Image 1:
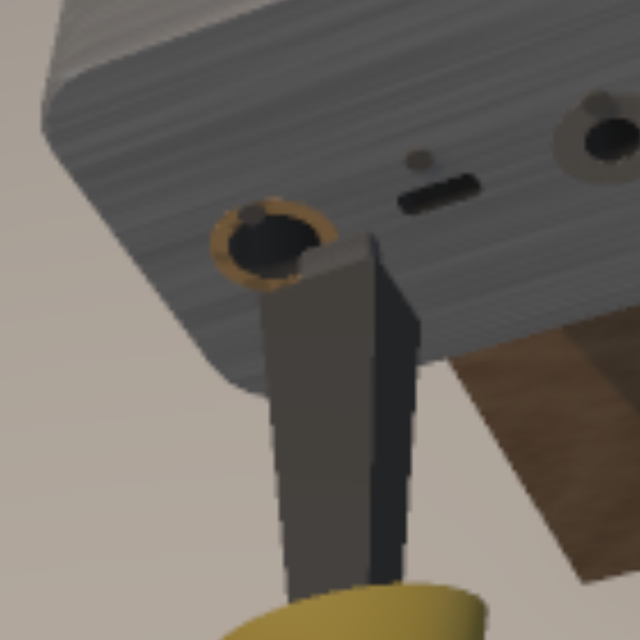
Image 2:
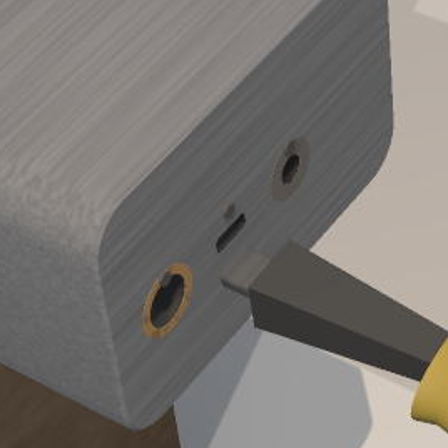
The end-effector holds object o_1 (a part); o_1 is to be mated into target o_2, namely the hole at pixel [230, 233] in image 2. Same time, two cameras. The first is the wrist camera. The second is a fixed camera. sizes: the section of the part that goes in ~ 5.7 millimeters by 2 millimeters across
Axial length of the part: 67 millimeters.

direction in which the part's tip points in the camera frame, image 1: [0.00, -0.62, 0.78]
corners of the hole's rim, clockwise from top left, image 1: (393, 196), (473, 171), (485, 193), (406, 218)
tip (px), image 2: (234, 266)
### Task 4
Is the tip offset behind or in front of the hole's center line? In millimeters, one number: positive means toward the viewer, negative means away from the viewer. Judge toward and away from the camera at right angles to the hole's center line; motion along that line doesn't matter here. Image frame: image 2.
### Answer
6
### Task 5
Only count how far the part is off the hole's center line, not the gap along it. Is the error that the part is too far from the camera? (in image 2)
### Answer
No
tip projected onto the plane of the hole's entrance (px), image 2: (196, 249)
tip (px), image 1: (339, 249)
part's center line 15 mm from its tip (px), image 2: (338, 313)
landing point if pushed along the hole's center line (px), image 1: (338, 194)
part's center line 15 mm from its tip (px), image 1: (341, 422)
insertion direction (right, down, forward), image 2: [-0.82, -0.35, 0.46]
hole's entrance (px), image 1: (439, 195)
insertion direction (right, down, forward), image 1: [0.00, -0.62, 0.78]
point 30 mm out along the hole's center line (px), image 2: (438, 325)
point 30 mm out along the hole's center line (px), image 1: (469, 554)
